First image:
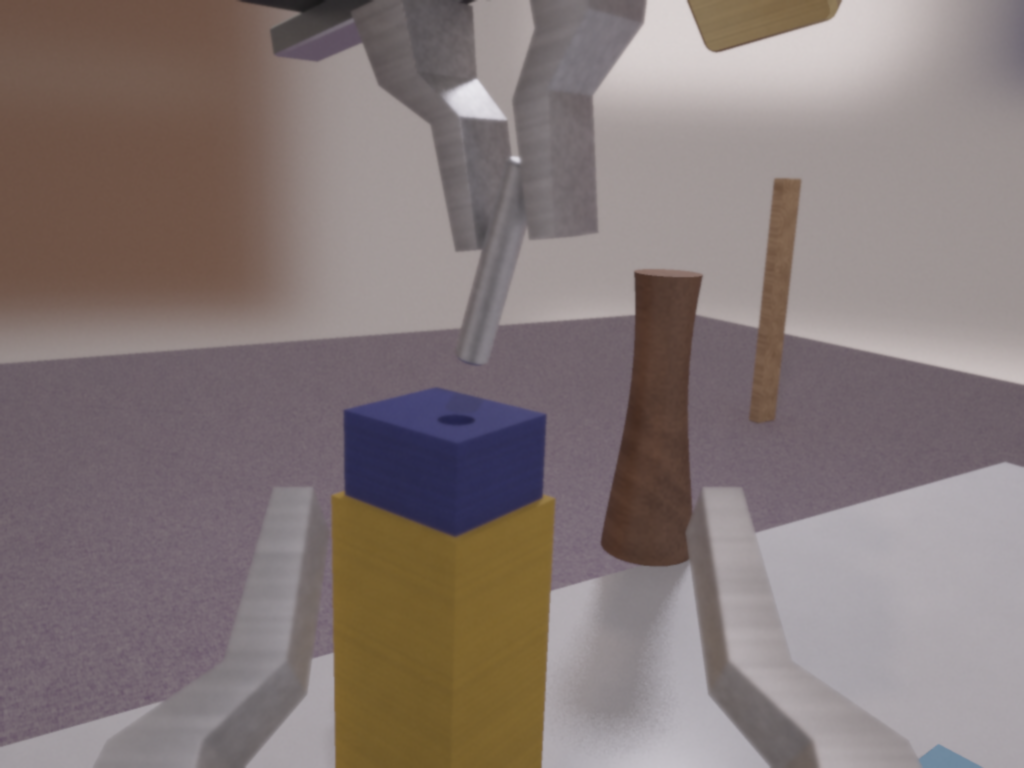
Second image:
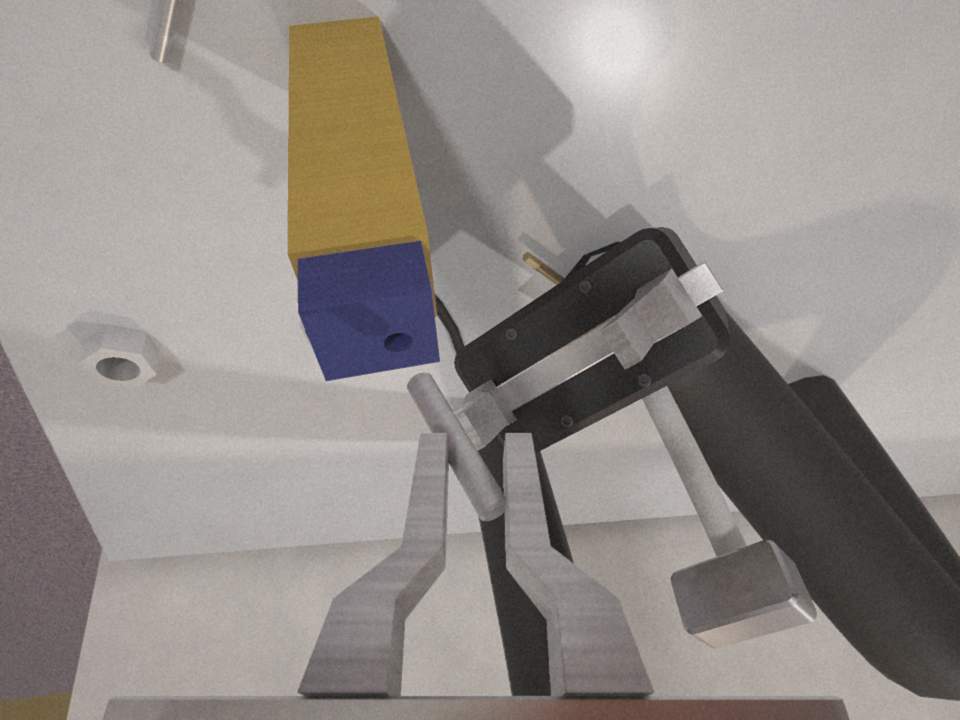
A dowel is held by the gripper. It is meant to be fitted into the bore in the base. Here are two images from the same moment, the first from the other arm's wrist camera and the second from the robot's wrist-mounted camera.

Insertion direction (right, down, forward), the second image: [-0.20, -0.78, 0.60]
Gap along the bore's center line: 12.4 mm
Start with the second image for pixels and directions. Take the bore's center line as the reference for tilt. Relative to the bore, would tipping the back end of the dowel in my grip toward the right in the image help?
No
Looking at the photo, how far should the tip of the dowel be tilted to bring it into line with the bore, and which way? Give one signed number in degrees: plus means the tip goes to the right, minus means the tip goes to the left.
17°
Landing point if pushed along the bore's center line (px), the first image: (469, 423)
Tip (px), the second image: (418, 380)
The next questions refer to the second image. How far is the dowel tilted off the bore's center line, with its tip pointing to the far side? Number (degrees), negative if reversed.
1
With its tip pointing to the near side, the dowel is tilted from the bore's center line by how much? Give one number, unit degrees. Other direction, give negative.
-1
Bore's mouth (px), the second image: (398, 342)
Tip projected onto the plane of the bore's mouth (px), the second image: (411, 340)
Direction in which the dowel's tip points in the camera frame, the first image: [-0.26, 0.88, 0.39]
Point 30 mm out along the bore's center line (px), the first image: (459, 261)
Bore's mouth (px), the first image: (456, 419)
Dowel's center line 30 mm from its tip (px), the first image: (514, 202)
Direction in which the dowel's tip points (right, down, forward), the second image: [-0.47, -0.69, 0.56]
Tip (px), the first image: (470, 359)
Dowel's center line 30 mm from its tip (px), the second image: (478, 484)
